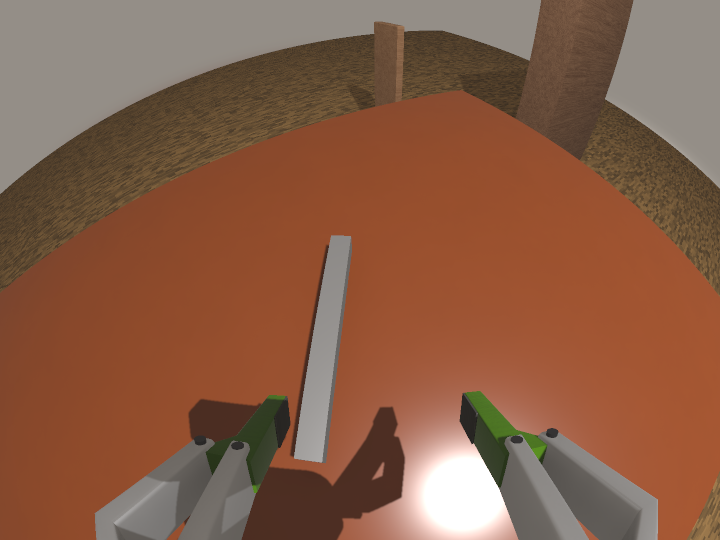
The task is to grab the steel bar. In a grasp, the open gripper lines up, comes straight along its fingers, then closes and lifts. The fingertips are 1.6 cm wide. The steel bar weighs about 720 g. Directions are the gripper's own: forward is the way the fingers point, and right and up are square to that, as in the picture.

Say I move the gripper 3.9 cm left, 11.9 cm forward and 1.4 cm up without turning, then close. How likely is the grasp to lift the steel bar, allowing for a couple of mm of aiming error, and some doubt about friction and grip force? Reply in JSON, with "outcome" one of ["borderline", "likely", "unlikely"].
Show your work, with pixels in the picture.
Open fingertips: (276, 326) and (374, 326)
Their height above the table: 2.0 cm
Way in: clear.
The fingers overlap it by 0.9 cm from their tips.
Width at the pads: 2.1 cm
Once gripped, the pads press on it about 5° from head-on.
Weight: about 720 g
Center of mass: (327, 335)
The pads can hold that.
Answer: {"outcome": "likely"}

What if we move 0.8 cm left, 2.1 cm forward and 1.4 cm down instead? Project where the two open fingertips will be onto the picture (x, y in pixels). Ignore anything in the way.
(286, 413) and (434, 412)

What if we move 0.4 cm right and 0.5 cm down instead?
(298, 419) and (468, 415)

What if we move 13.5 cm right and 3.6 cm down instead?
(538, 448) and (634, 418)

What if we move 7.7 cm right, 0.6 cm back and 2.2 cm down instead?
(447, 451) and (582, 425)
